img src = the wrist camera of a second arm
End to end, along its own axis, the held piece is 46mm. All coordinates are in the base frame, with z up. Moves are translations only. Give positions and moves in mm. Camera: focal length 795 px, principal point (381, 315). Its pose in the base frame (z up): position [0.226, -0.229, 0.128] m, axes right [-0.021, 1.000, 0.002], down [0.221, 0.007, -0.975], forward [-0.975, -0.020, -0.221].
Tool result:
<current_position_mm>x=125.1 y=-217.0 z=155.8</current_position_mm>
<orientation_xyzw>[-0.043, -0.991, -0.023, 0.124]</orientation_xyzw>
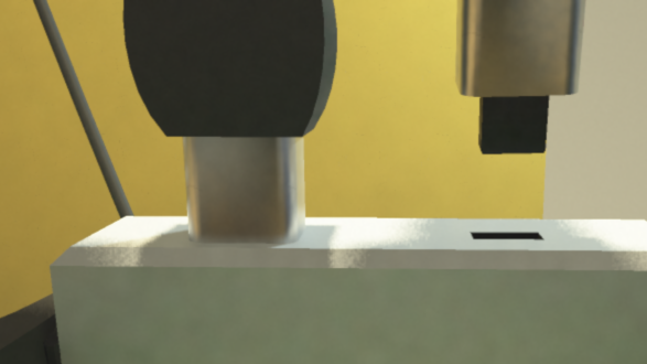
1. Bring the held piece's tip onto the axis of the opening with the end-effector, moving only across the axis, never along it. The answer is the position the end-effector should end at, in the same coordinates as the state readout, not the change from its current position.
x=125.1 y=-217.1 z=155.8
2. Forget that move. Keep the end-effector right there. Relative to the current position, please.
x=0.0 y=0.0 z=0.0
